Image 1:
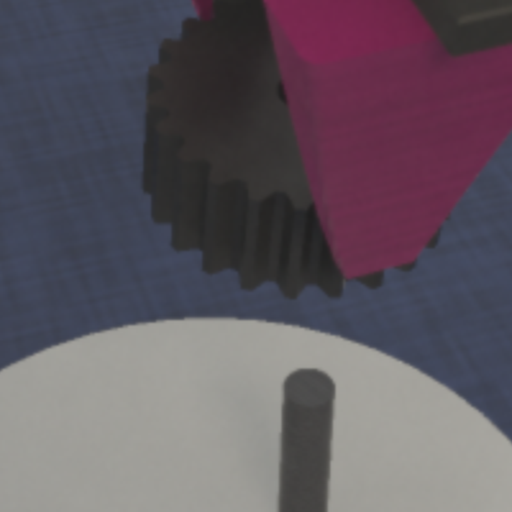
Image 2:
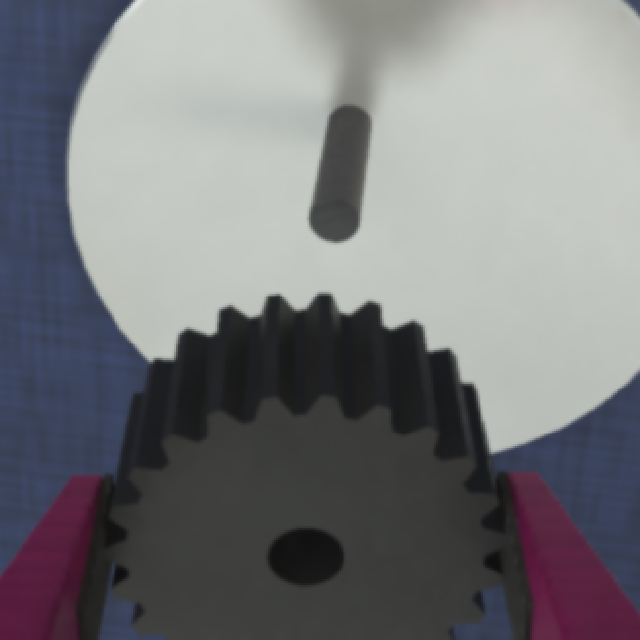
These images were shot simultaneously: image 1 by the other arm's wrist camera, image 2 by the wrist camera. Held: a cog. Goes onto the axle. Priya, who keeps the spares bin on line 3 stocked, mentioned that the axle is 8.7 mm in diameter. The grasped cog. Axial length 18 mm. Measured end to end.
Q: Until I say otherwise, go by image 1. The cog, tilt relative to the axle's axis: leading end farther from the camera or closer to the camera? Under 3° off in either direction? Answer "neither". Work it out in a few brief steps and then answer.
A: Leading end at [297, 179]
10 mm back along its center line: [303, 131]
If it were straight, that would be at [300, 127]
The difference has a component of 4.3 px closer to the camera
At about 4.11 px/mm, that's 4.3 / 4.11 = 1.0 mm
Its back end leans asin(1.0 / 10) = 6° that way, so its leading end points farther from the camera
Answer: farther

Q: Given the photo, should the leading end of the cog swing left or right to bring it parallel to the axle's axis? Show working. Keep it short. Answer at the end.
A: Leading end at [297, 179]
10 mm back along its center line: [303, 131]
If it were straight, that would be at [300, 127]
The difference has a component of 3.3 px right
At about 6.7 px/mm, that's 3.3 / 6.7 = 0.5 mm
Its back end leans asin(0.5 / 10) = 3° that way, so its leading end points left
Answer: right

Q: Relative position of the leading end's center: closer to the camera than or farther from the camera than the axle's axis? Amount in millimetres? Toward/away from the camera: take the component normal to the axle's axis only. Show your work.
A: Image 1: leading end at [297, 179], axle at [309, 387]
Image 2: leading end at [305, 441], axle at [334, 220]
Let g be the gap along the axis, d the offset away from image 1's camera, and s the offset to the right in image 1
s ≈ -3.4 mm
In image 1 it looks 30.3 mm out along the axis: 0.7 g + 0.71 d + 0.01 s = 30.3
In image 2 it looks 0.9 mm across the axis (right is positive): -0.95 d + 0.31 s = 0.9
Solving: g = 45.4 mm, d = -2.1 mm
Answer: 2.1 mm closer
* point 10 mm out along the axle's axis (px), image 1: [311, 342]
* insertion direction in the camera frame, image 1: [-0.03, 0.87, 0.50]
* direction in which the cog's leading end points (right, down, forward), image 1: [-0.08, 0.81, 0.59]
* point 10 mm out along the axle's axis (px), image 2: [328, 256]
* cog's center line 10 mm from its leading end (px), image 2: [305, 501]
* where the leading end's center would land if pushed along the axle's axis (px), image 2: [336, 240]
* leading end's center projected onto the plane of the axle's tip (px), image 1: [288, 394]
